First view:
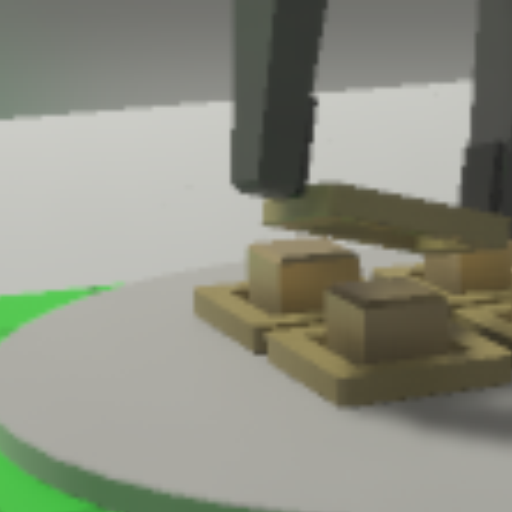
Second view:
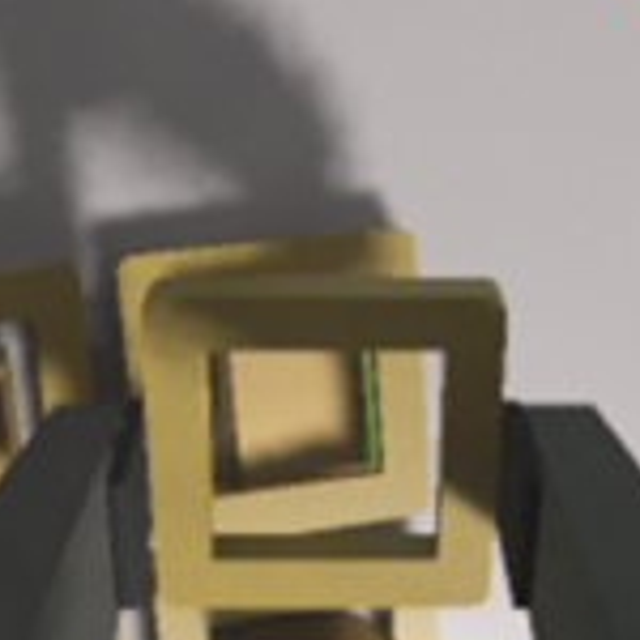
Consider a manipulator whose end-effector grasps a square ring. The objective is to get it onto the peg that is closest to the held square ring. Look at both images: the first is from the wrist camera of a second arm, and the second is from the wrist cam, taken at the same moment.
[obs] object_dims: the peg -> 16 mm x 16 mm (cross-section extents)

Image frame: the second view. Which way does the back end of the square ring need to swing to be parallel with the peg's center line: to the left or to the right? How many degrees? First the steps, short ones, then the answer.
Leading end at (324, 434)
10 mm back along its center line: (324, 484)
If it were straight, that would be at (351, 458)
The difference has a component of 26.0 px to the left
At about 10.83 px/mm, that's 26.0 / 10.83 = 2.4 mm
Its back end leans asin(2.4 / 10) = 14° that way, so its leading end points to the right
So: right, 14°
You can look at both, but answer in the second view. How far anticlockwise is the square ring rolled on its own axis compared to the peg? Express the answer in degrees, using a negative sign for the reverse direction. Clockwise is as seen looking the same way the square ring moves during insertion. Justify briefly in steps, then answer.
Across its leading end, its midline runs from (155, 434) to (493, 434)
Matched to the peg, that would run from (155, 442) to (493, 427)
So it's rolled about 3° clockwise
So: -3
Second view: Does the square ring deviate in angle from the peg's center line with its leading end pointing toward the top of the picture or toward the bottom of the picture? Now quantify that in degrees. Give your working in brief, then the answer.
Leading end at (324, 434)
10 mm back along its center line: (324, 484)
If it were straight, that would be at (351, 458)
The difference has a component of 26.5 px toward the bottom of the picture
At about 10.85 px/mm, that's 26.5 / 10.85 = 2.4 mm
Its back end leans asin(2.4 / 10) = 14° that way, so its leading end points toward the top of the picture
So: up, 14°
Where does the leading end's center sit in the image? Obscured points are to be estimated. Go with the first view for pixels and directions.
(382, 237)
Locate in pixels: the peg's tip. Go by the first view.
(386, 288)
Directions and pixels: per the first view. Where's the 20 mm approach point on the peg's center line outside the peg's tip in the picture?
(383, 172)
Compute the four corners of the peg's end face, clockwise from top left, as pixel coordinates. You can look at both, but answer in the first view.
(333, 283), (405, 276), (440, 292), (366, 301)
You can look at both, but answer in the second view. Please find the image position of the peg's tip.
(302, 407)
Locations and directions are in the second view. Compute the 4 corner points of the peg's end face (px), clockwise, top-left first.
(230, 350), (361, 334), (370, 463), (242, 481)
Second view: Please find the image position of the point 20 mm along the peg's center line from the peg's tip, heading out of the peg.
(354, 451)
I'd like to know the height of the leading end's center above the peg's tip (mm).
8.7 mm
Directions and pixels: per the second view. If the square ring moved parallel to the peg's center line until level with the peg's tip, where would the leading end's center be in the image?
(303, 416)
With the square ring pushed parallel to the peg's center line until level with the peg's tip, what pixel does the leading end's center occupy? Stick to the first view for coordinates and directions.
(384, 287)
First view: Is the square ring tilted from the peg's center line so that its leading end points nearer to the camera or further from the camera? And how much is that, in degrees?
nearer, 18°
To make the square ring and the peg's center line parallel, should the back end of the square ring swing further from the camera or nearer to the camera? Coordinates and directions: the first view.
nearer
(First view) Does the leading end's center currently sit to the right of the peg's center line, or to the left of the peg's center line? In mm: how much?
left, 0.4 mm
